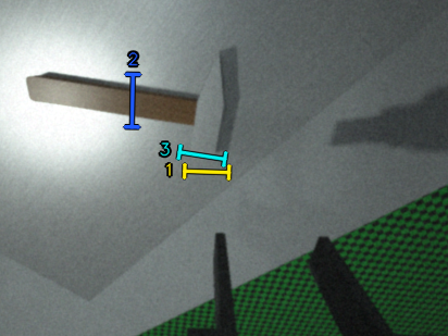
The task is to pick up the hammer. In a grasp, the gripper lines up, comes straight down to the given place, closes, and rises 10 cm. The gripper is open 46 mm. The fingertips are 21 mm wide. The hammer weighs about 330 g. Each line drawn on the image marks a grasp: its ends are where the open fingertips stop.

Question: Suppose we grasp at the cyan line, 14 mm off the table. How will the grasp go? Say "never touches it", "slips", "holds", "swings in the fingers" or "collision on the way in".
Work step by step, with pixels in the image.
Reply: Open fingertips: [179, 152] and [224, 159]
Way in: clear.
The fingers overlap it by 9 mm from their tips.
Width at the pads: 22 mm
Once gripped, the pads press on it head-on.
Weight: about 330 g
Center of mass: [198, 116], 34 mm horizontally from the middle of where it's gripped
The pads can hold that.
Answer: holds
